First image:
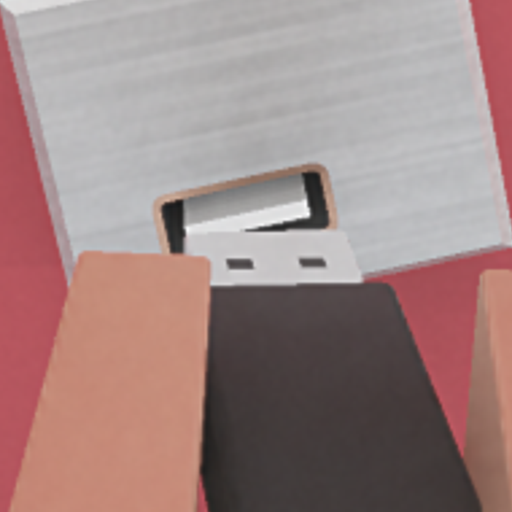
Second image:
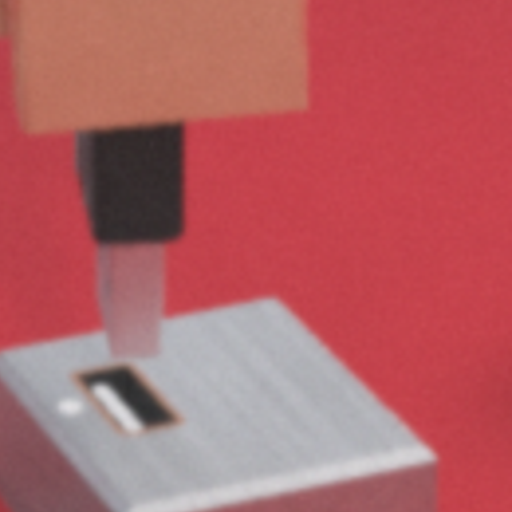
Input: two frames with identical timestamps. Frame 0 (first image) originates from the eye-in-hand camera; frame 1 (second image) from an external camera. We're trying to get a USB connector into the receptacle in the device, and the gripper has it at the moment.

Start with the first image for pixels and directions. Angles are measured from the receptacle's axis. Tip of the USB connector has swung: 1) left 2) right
1
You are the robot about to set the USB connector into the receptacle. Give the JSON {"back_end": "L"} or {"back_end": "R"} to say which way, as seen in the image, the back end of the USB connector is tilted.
{"back_end": "R"}
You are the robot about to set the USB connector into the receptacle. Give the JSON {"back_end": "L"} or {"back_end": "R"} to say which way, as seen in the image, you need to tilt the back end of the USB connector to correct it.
{"back_end": "L"}
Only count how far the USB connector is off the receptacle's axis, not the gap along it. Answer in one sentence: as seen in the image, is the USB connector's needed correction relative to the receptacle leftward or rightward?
Its needed correction is leftward.
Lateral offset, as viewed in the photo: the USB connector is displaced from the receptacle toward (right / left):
Right
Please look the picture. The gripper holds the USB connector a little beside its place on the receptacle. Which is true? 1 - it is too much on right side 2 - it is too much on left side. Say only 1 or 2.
1
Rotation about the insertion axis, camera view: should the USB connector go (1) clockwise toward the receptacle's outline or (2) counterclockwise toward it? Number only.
2
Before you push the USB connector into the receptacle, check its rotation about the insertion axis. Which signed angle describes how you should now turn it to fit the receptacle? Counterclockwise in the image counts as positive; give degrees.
+14.6°
